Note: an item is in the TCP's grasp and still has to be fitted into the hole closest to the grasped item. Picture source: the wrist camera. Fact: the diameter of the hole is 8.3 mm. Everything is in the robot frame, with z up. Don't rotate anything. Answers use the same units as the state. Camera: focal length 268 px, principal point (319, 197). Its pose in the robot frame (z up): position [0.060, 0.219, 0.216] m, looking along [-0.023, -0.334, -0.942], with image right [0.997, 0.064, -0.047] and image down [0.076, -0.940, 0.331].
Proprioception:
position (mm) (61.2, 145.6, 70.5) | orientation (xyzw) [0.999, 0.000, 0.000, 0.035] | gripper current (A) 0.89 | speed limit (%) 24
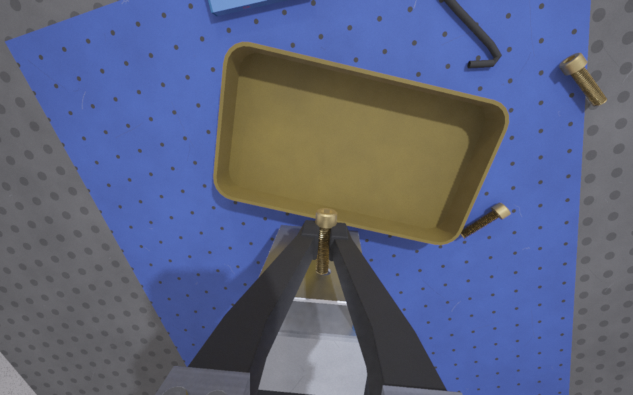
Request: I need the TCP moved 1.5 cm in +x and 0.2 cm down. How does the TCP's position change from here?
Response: (15.0, 0.0, -2.0)
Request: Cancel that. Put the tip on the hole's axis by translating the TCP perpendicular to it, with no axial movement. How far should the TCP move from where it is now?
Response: (1.6, 0.0, -0.4)
